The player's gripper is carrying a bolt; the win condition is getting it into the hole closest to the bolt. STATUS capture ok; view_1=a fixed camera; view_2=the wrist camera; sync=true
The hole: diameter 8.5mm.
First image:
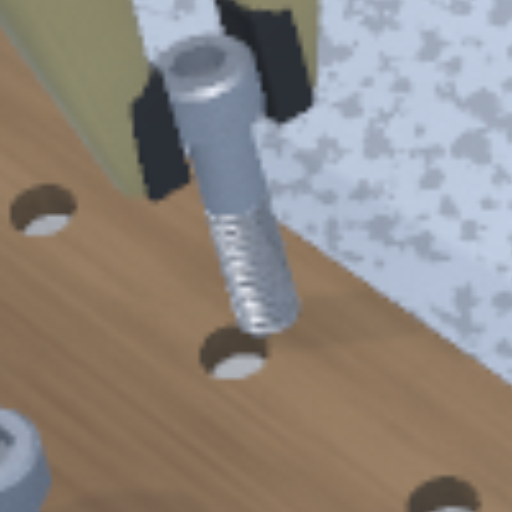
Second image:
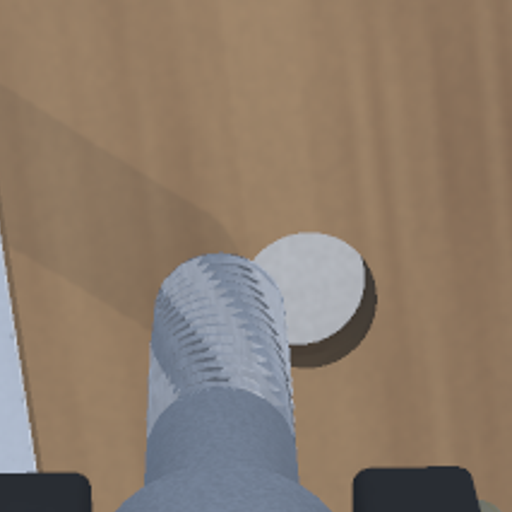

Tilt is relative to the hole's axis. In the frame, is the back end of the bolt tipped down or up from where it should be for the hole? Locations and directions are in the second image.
down
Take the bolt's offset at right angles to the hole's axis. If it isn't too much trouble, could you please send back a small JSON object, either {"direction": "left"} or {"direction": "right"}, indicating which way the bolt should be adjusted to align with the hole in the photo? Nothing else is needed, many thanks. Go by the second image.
{"direction": "right"}
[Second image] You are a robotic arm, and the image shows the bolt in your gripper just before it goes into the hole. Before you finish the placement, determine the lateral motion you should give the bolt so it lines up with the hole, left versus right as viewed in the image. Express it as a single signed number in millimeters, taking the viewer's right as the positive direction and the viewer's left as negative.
+5.5 mm
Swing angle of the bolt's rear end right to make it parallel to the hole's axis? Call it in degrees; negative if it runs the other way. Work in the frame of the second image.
3
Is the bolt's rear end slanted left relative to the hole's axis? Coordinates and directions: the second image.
yes
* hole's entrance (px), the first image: (234, 351)
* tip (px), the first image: (268, 315)
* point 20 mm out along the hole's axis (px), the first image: (207, 241)
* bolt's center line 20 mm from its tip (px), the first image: (232, 184)
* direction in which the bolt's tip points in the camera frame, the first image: [0.22, 0.83, 0.51]
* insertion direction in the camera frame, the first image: [0.16, 0.73, 0.66]
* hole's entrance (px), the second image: (307, 301)
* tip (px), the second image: (218, 311)
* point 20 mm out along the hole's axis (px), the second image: (347, 391)
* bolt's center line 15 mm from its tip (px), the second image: (220, 426)
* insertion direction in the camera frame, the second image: [-0.04, -0.26, 0.97]
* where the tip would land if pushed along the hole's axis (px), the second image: (216, 302)
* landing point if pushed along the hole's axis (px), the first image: (271, 326)
